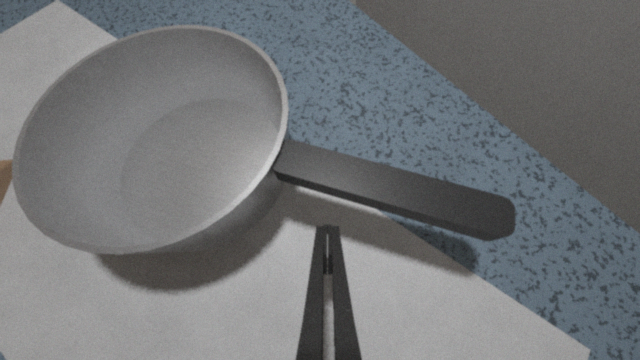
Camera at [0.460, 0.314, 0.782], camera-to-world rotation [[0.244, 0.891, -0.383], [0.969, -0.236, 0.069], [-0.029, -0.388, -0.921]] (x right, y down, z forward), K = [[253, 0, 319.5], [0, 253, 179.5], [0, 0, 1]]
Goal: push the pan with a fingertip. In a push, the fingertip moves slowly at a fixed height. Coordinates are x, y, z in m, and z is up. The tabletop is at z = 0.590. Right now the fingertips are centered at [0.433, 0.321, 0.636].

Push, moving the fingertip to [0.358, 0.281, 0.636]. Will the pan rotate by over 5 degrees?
Yes

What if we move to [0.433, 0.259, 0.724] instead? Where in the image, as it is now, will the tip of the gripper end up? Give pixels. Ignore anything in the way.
[73, 229]

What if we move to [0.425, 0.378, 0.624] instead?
[409, 203]
